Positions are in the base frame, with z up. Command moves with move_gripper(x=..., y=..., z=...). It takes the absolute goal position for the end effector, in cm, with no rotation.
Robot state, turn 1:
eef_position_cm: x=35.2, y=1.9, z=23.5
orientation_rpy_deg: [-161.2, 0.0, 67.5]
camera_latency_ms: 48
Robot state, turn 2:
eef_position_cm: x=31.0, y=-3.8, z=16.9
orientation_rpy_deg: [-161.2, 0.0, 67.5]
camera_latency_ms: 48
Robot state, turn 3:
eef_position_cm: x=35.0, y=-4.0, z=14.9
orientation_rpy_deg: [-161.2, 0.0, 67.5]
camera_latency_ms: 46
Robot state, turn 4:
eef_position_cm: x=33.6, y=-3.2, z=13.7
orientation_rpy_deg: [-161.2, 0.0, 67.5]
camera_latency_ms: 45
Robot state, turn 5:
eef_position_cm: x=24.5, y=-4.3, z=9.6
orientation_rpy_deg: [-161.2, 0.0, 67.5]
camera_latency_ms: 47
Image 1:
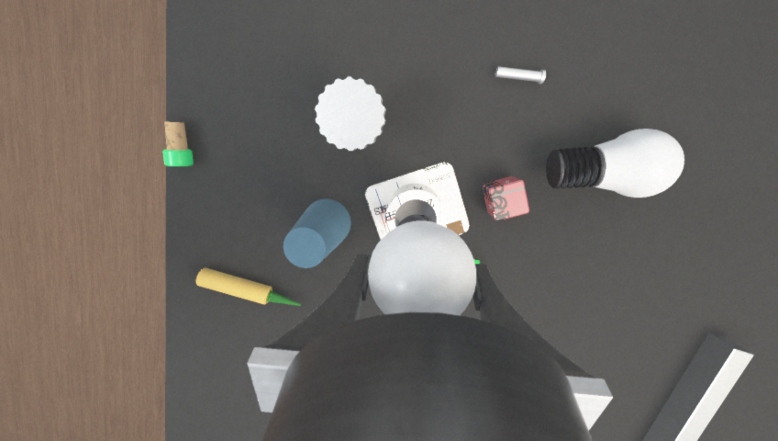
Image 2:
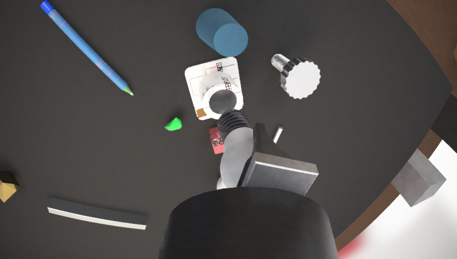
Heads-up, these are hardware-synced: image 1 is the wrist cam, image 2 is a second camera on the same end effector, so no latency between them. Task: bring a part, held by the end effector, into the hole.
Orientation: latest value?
[-161.2, 0.0, 67.5]
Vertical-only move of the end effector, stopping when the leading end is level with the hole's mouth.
move_gripper(x=24.5, y=-4.3, z=6.2)
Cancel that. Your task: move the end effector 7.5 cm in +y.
move_gripper(x=24.5, y=3.2, z=9.6)
